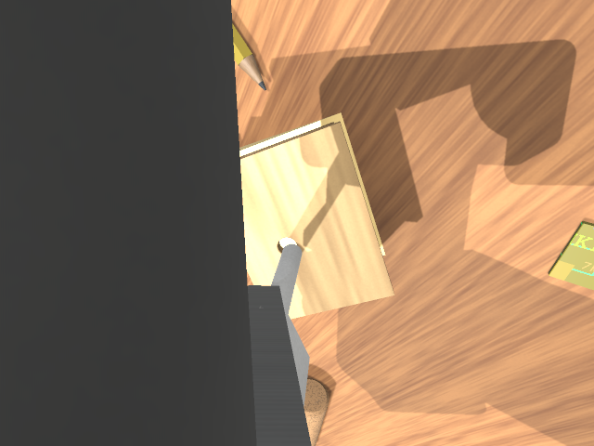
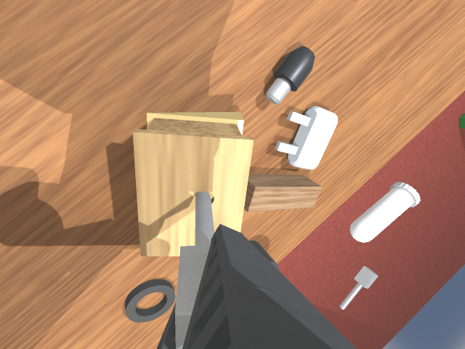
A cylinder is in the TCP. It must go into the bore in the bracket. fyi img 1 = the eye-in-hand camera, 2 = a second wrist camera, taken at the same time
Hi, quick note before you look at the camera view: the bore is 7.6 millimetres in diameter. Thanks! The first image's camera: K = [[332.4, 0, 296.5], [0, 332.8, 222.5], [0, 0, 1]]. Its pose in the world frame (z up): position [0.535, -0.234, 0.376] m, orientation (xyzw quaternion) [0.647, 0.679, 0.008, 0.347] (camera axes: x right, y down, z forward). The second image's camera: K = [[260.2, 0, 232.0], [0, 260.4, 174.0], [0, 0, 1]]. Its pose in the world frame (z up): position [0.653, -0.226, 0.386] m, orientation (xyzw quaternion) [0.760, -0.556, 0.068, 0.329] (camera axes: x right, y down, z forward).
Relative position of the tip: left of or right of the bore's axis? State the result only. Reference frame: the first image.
Right
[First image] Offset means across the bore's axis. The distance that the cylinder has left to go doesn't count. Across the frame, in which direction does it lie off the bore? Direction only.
right
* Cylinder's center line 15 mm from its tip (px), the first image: [286, 273]
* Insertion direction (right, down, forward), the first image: [0.12, -0.38, 0.92]
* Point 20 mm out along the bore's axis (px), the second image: [206, 224]
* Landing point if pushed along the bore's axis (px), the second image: [203, 196]
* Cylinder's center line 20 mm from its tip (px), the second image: [204, 220]
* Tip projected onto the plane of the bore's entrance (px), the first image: [293, 250]
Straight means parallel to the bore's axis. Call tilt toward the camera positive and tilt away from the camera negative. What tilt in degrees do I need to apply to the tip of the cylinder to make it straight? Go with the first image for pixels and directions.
-2°
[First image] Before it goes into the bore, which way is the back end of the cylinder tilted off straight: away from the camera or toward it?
The back end is tilted 2° away from the camera.
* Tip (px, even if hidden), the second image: [203, 197]
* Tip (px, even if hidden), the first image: [292, 251]
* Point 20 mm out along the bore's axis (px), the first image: [278, 274]
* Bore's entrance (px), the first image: [287, 246]
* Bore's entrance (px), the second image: [206, 199]
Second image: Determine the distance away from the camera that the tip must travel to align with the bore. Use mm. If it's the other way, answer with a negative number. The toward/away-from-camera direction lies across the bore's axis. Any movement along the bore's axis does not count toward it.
2.1
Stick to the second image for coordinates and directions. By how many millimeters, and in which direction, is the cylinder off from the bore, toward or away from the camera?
2.1 mm toward the camera
